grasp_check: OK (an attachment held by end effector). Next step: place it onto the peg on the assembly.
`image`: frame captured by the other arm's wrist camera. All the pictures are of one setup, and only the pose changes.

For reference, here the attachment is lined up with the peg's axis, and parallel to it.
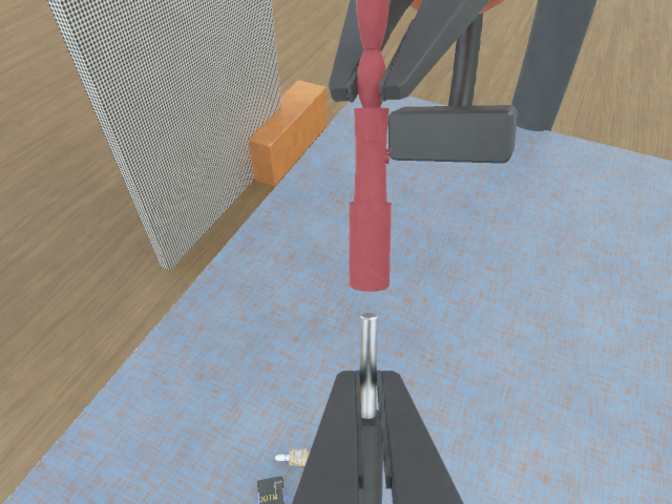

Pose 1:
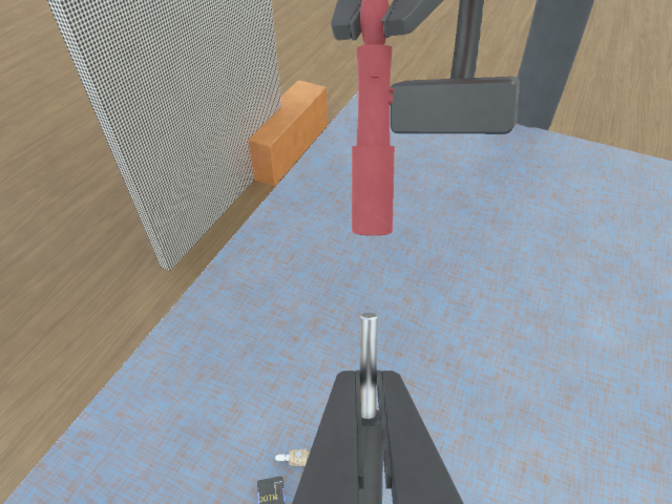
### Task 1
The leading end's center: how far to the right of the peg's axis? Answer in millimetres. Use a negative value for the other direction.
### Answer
+0.6
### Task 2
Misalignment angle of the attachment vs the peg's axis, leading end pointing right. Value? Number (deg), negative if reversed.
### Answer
0.0
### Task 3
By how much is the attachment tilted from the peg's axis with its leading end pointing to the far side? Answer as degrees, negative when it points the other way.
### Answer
0.0
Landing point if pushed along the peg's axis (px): (370, 313)

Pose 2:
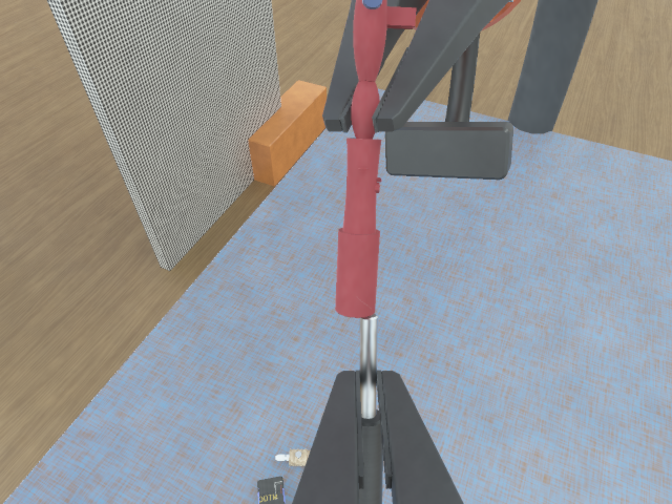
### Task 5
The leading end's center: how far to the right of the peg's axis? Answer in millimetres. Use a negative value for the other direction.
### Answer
-4.0
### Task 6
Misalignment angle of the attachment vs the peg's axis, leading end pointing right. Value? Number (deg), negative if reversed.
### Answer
-2.5
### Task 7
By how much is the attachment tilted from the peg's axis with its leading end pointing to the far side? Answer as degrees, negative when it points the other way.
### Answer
+1.1
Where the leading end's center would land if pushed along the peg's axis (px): (355, 315)

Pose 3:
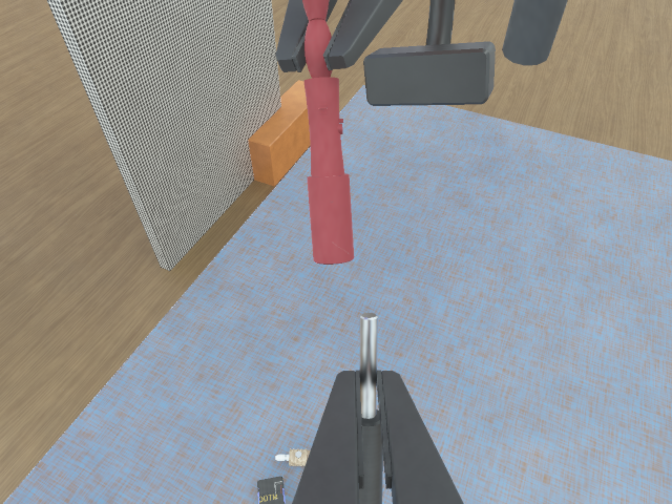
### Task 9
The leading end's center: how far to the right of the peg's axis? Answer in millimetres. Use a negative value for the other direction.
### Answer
-10.0
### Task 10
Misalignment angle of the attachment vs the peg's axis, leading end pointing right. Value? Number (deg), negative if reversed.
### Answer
+3.7
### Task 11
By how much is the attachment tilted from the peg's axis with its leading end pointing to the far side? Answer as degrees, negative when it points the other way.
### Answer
-1.2
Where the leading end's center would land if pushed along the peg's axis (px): (334, 314)
